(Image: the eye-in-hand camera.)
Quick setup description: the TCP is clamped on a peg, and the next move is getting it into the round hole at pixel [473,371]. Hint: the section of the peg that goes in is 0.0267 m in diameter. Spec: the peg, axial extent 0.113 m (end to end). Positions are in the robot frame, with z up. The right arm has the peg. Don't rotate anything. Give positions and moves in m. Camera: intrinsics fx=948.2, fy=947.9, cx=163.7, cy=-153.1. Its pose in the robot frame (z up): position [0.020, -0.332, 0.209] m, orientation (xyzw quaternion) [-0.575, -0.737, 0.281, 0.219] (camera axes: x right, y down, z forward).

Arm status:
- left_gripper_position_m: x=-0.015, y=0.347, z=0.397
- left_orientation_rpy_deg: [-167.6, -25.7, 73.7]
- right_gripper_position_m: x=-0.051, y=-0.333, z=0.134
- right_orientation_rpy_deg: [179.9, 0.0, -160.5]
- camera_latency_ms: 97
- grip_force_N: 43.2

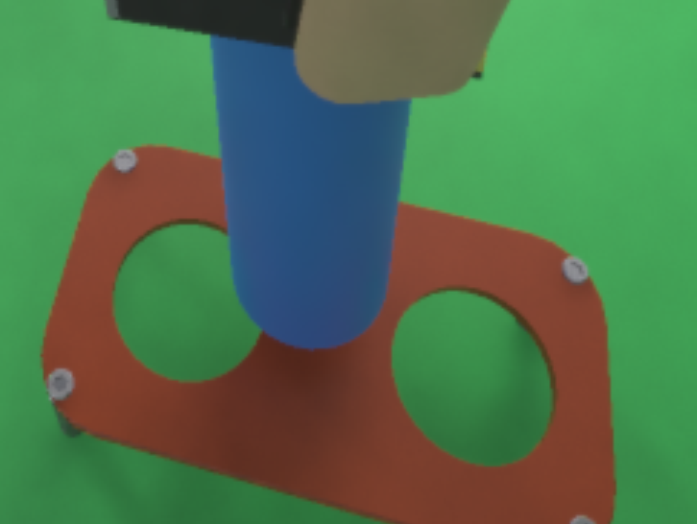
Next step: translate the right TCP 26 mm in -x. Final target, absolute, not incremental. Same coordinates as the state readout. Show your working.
Now at x=-0.051, y=-0.333, z=0.134
Move by x=-0.026, y=0.000, z=0.000
x: -0.051 - 0.026 = -0.077
y: -0.333 + 0.000 = -0.333
z: 0.134 + 0.000 = 0.134
=> x=-0.077, y=-0.333, z=0.134
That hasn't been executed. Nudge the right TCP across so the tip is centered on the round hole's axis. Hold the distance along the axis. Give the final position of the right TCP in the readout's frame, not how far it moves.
x=-0.044, y=-0.303, z=0.134
